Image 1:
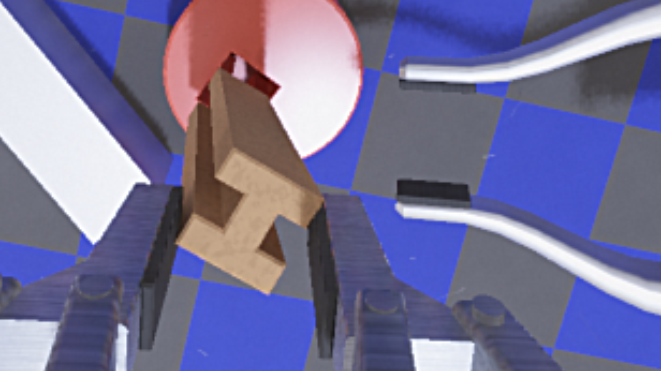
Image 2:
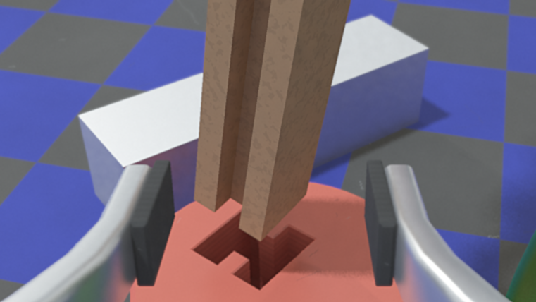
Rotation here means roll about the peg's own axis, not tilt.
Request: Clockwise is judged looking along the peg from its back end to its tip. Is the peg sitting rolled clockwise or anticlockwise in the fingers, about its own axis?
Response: Clockwise

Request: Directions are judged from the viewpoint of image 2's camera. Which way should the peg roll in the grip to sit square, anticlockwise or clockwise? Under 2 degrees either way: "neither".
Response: Anticlockwise

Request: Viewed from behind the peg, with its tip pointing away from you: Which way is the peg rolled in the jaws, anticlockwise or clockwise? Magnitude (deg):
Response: 28 degrees clockwise
